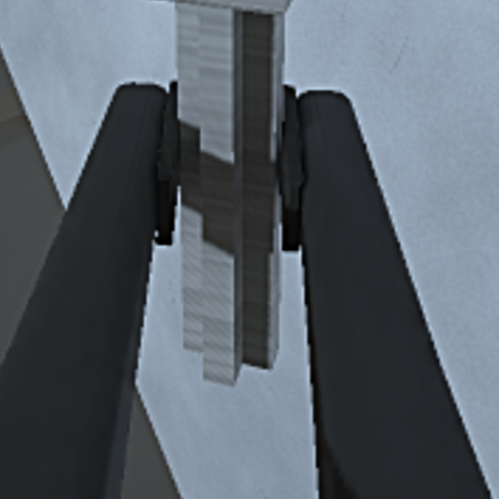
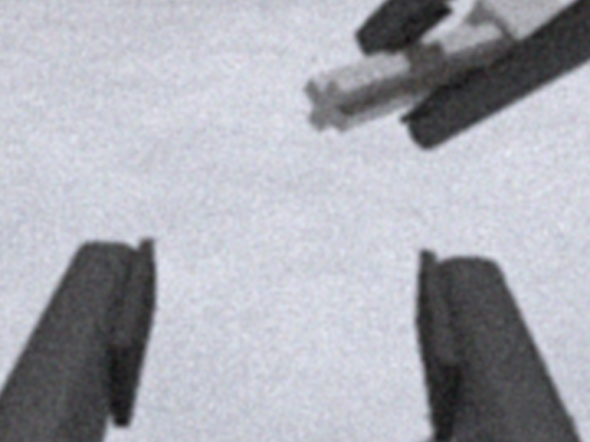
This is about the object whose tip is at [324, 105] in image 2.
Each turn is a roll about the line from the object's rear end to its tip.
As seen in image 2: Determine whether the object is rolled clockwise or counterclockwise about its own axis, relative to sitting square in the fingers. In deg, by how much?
15° counterclockwise
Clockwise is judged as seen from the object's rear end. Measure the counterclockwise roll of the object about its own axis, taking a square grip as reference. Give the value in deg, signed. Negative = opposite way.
-15
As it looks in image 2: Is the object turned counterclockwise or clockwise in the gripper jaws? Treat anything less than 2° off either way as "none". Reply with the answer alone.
counterclockwise
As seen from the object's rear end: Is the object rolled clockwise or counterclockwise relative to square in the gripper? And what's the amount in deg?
15° clockwise
